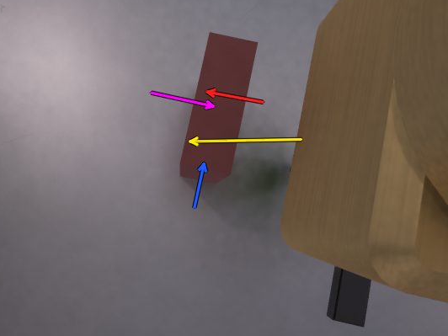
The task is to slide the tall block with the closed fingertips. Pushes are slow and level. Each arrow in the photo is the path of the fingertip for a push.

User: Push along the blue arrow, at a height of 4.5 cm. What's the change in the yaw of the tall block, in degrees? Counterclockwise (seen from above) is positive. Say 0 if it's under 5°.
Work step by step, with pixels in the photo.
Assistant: The push goes from [194, 207] to [203, 163].
In the photo, it goes mostly up.
The center of mass is at [212, 119]. Projected to the push's height, it's at [214, 114].
The push's line passes through the center of mass.
Pushing up, through the center of mass, slides it with almost no turn.
Answer: 0
